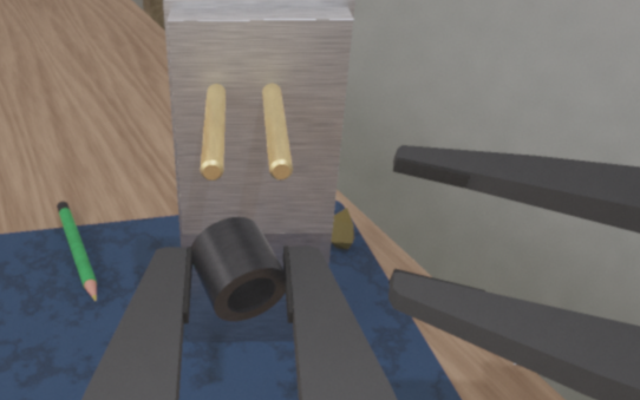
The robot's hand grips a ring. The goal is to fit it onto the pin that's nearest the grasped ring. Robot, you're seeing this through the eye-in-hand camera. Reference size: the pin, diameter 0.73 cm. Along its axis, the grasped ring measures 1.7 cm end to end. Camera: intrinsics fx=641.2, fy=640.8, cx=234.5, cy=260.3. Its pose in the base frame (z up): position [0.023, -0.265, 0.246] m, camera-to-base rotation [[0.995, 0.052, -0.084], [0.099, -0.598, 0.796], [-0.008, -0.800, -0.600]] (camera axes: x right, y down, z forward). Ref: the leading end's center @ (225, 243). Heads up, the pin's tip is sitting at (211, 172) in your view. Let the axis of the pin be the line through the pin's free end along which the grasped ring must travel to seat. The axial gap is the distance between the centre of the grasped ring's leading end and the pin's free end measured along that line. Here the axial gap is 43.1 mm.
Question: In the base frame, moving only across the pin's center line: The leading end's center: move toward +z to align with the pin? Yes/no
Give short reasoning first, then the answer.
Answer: Move to the right ≈ -4.4 mm, along [0.99, 0.10, -0.06]
Move further from the camera ≈ 3.6 mm, along [-0.06, -0.01, -1.00]
z: -4.4 × -0.06 + 3.6 × -1.0 = -3.3 mm
Final answer: no
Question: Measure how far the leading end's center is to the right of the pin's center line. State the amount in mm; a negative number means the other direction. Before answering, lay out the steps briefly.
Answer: Leading end at (225, 243), pin at (211, 172)
Gap along the axis ≈ 43.1 mm
Pushed straight on, it lands at (226, 162)
Its miss has a component of 14.5 px to the right
Scale that way ≈ 3.25 px/mm
Offset = 14.5 / 3.25 = 4.5 mm
Final answer: +4.5
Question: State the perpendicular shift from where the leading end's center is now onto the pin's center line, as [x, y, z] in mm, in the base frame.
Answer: [-4.6, -0.5, -3.3]
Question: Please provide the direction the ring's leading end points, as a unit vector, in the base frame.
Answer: [-0.46, 0.86, 0.23]
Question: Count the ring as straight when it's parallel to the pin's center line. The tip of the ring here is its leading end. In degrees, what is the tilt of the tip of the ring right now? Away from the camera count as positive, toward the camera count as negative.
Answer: -13°
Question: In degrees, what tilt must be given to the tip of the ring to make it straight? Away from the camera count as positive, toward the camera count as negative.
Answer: +13°
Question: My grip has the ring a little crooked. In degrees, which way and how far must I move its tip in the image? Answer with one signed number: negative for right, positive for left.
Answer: -22°
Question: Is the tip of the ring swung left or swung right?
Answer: It's swung left.
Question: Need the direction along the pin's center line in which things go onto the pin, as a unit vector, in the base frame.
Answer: [-0.10, 1.00, 0.00]
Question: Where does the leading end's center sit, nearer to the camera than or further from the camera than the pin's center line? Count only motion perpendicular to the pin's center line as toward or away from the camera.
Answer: nearer
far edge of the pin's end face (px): (211, 179)
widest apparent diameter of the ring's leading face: 75 px
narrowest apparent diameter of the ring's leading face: 46 px
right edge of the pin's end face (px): (220, 172)
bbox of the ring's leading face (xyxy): [189, 216, 259, 269]
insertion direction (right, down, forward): [0.00, -0.60, 0.80]
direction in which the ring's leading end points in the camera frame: [-0.37, -0.72, 0.59]
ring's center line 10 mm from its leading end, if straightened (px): (224, 268)
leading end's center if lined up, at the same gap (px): (207, 254)
